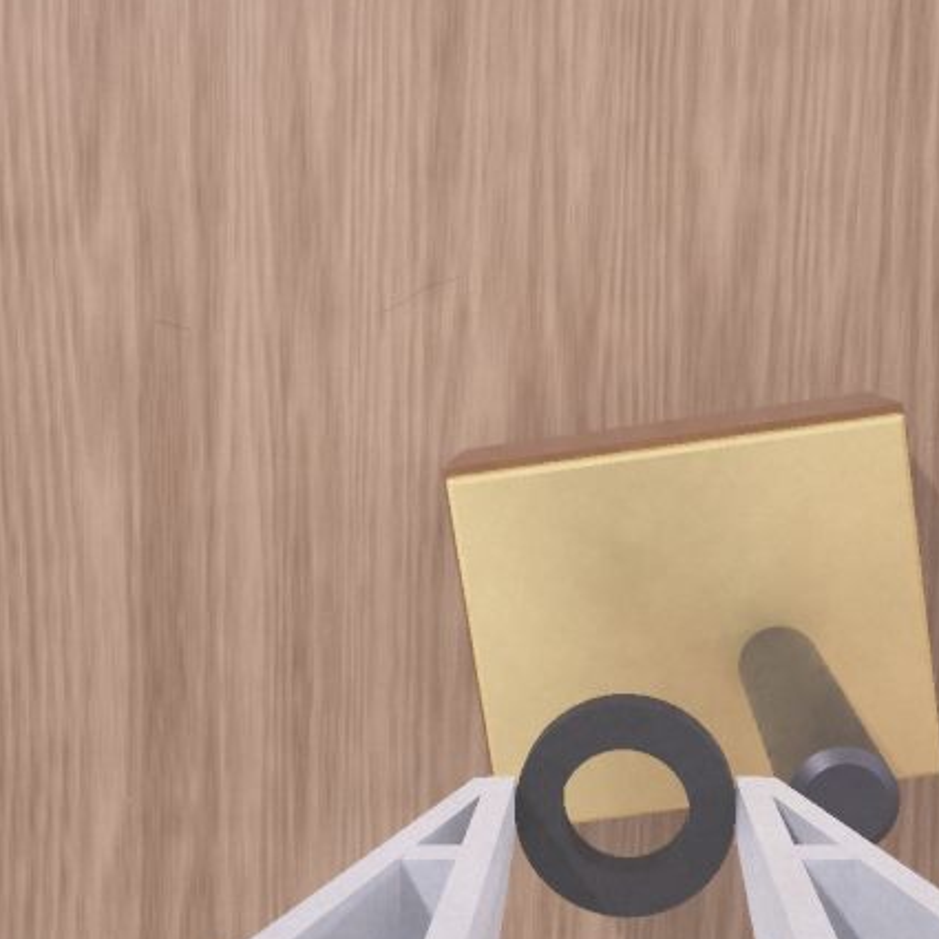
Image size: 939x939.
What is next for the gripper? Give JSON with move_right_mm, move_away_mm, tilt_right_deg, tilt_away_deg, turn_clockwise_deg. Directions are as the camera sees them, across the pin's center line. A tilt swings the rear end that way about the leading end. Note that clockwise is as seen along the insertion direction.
{"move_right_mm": 21.4, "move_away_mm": 6.8, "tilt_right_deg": 3, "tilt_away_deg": 1, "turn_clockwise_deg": 0}
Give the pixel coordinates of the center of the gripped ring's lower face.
(626, 797)
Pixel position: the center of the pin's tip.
(845, 806)
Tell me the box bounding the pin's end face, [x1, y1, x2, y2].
[801, 763, 889, 848]
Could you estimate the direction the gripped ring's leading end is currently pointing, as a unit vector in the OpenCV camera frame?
[0.06, -0.14, 0.99]
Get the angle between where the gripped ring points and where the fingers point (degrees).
4 degrees
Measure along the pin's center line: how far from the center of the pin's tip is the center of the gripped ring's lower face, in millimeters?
1 mm
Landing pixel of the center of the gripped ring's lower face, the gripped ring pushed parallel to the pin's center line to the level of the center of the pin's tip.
(626, 794)
